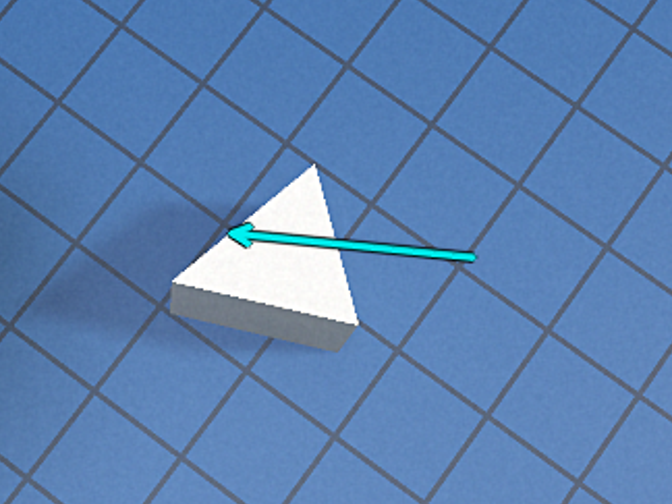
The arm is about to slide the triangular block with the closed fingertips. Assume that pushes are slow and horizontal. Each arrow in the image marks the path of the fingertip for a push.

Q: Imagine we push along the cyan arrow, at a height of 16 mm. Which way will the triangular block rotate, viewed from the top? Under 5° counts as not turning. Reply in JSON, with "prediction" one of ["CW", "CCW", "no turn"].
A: {"prediction": "CCW"}
